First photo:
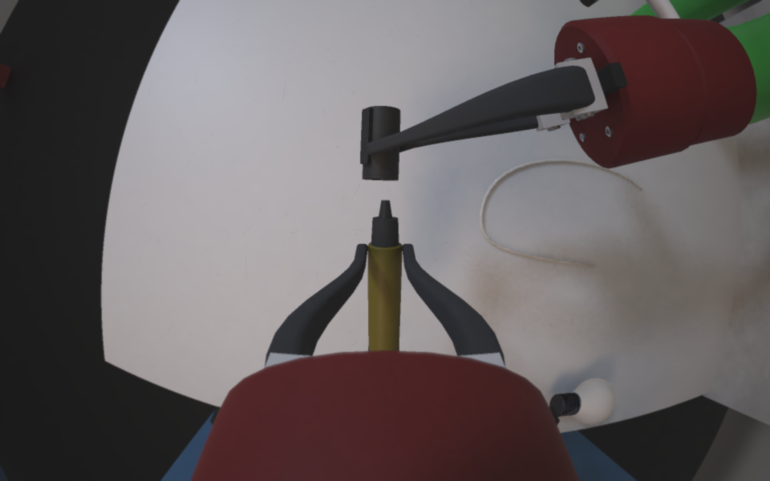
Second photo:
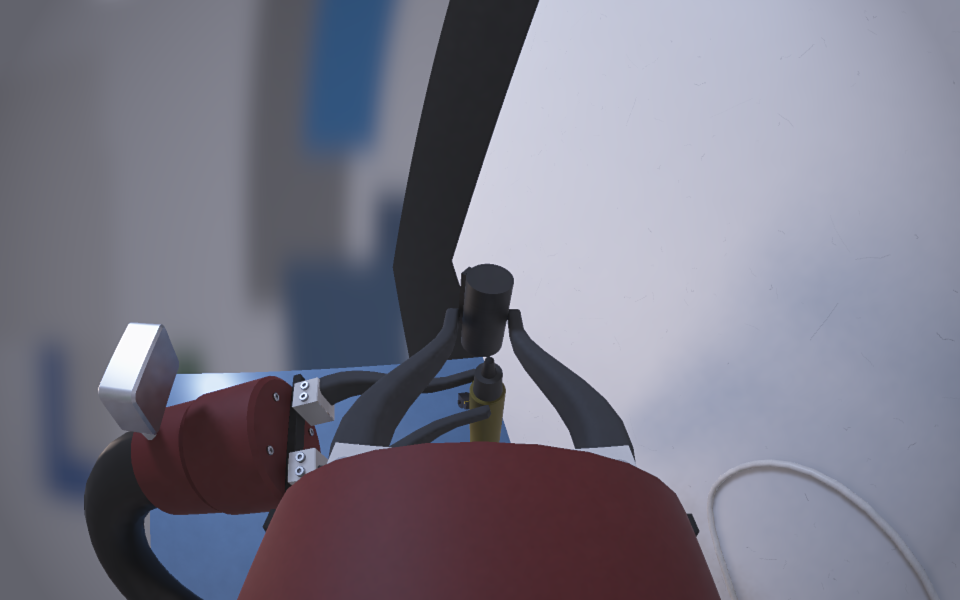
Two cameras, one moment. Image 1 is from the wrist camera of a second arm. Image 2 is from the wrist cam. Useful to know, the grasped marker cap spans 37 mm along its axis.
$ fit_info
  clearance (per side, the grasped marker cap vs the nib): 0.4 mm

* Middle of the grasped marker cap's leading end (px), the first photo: x=380, y=179
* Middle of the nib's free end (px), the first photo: x=385, y=200
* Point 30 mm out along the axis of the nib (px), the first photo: x=386, y=143
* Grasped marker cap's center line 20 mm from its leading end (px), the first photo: x=381, y=141
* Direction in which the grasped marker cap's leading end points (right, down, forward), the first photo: [-0.03, 0.99, 0.16]
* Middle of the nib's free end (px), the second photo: x=489, y=360
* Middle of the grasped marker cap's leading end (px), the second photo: x=481, y=341
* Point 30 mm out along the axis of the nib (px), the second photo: x=491, y=314
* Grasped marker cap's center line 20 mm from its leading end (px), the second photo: x=486, y=309
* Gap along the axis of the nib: 10.9 mm
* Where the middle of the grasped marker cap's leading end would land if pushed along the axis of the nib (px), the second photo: x=481, y=357
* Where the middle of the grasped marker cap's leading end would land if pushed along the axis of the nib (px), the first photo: x=380, y=200
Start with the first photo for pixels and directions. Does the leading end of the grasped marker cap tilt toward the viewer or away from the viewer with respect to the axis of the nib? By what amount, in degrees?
3.8 degrees toward
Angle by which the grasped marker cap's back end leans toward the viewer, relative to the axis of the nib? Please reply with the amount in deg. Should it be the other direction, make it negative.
-3.8
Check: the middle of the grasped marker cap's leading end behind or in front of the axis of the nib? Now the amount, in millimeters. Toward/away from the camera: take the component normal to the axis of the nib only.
3.3 mm in front
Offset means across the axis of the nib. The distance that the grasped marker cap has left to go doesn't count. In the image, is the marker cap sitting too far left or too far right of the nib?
Left
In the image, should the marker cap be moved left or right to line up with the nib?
Right
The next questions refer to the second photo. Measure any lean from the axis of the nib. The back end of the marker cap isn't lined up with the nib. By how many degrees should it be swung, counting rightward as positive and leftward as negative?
-4.0°
